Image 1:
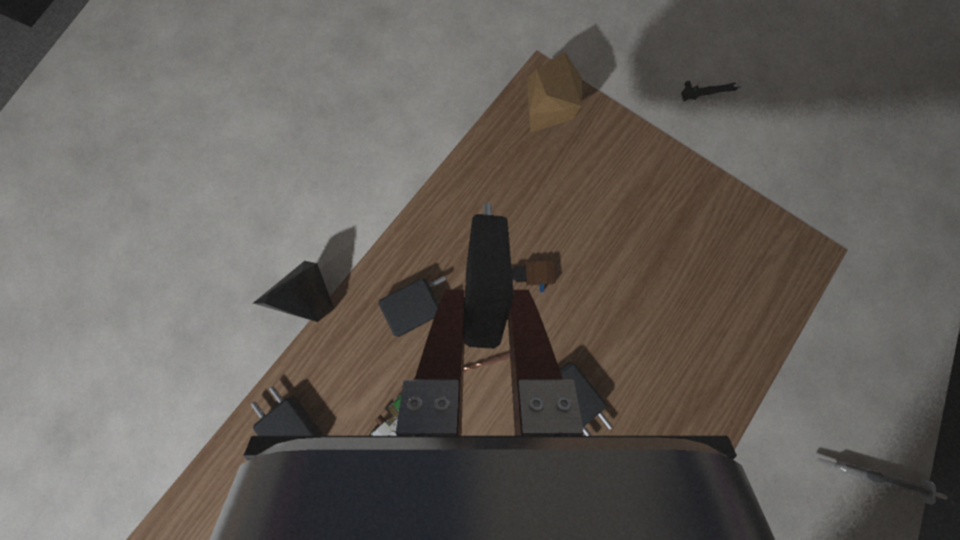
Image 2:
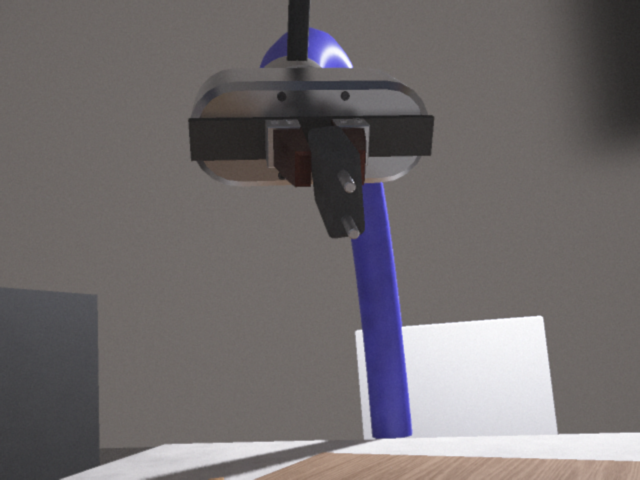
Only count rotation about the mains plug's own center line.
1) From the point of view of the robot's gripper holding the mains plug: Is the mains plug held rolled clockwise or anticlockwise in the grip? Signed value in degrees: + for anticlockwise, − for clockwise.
-6
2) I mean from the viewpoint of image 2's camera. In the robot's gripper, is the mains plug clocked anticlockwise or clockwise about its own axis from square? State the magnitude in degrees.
6° anticlockwise
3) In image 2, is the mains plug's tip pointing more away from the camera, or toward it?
toward
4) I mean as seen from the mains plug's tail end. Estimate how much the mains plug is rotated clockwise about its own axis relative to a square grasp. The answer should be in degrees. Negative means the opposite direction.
+6
